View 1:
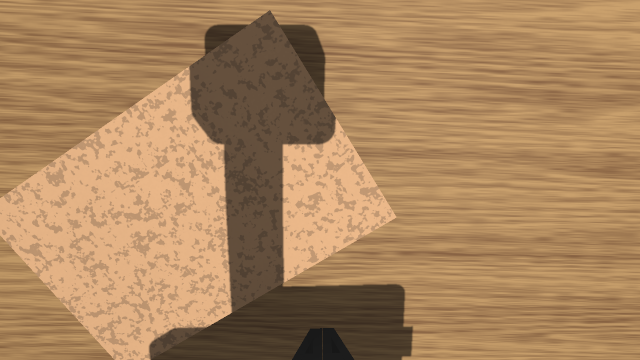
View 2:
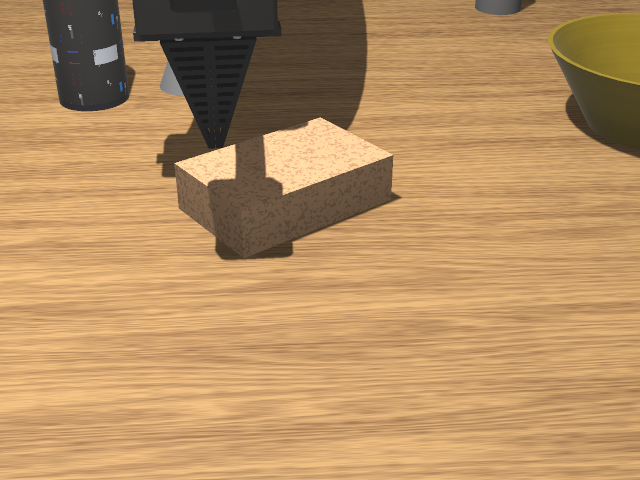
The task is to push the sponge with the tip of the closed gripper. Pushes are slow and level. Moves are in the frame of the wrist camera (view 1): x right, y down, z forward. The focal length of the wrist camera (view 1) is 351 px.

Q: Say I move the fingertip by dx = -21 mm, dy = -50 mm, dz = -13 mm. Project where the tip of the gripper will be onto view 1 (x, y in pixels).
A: [265, 217]

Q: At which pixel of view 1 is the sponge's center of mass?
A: [204, 200]

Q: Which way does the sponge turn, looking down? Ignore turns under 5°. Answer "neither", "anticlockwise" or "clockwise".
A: anticlockwise

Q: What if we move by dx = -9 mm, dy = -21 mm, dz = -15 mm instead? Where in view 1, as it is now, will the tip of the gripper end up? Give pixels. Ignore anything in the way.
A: [297, 299]

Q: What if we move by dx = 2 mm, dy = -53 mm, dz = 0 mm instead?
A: [327, 205]
